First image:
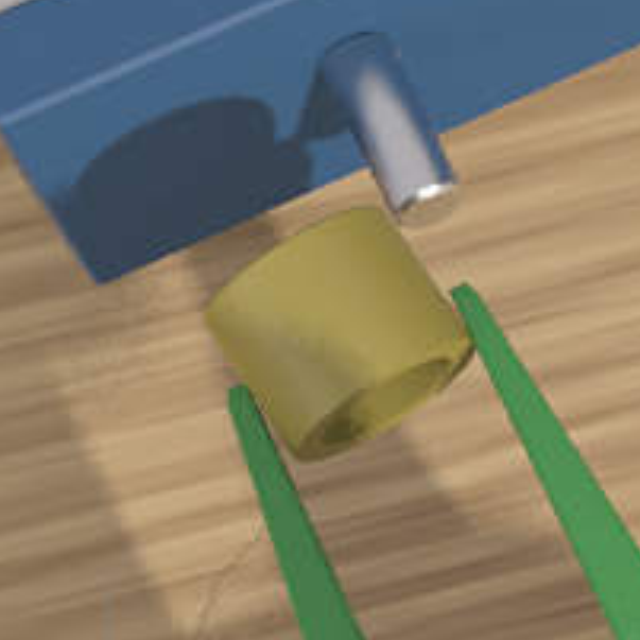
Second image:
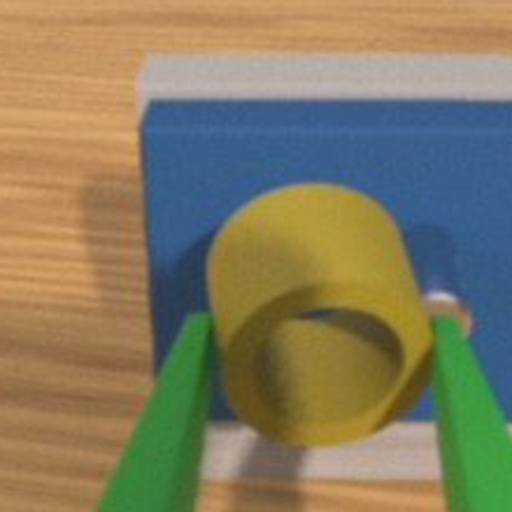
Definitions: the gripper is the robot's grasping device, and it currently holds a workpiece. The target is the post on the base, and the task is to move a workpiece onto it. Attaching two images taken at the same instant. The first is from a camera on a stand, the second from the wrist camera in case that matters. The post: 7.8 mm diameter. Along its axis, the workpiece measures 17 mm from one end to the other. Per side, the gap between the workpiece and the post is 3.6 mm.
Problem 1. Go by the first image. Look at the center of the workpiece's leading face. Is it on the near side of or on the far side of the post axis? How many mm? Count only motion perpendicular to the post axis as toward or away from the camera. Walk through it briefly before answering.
The first image: leading end at (294, 265), post at (431, 210)
The second image: leading end at (305, 265), post at (436, 326)
Let g be the gap along the axis, d the offset away from the first image's camera, and s the offset to the right in the first image
s ≈ -14.7 mm
In the first image it looks -0.7 mm out along the axis: 0.9 g + 0.45 d + 0.01 s = -0.7
In the second image it looks -8.5 mm out along the axis: 0.47 g + 0.87 d + 0.16 s = -8.5
Solving: g = 4.0 mm, d = -9.2 mm
So: 9.2 mm to the near side

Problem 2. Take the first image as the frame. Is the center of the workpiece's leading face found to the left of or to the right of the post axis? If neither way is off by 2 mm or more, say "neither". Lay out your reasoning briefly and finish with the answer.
Leading end at (294, 265), post at (431, 210)
Gap along the axis ≈ 4.1 mm
Pushed straight on, it lands at (279, 233)
Its miss has a component of 147.1 px left
Scale that way ≈ 10.03 px/mm
Offset = 147.1 / 10.03 = 14.7 mm
So: left

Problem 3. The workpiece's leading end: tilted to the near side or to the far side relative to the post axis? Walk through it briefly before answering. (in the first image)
If it were straight, the workpiece would be seen about 63° from end-on
It's seen about 75° from end-on
Its rear end leans 75 - 63 = 12° to the far side, so its leading end points to the near side
So: near side

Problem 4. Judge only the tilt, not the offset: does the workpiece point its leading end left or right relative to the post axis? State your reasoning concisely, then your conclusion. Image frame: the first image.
Leading end at (294, 265)
10 mm back along its center line: (349, 346)
If it were straight, that would be at (332, 347)
The difference has a component of 15.0 px right
At about 10.26 px/mm, that's 15.0 / 10.26 = 1.5 mm
Its rear end leans asin(1.5 / 10) = 9° that way, so its leading end points left
So: left

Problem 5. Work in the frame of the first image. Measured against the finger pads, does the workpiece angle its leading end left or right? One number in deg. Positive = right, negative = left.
-8
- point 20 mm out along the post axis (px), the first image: (508, 369)
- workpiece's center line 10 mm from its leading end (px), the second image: (318, 324)
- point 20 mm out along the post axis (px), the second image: (451, 420)
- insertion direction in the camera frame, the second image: [0.01, -0.45, 0.89]
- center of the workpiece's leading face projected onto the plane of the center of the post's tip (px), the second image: (305, 249)
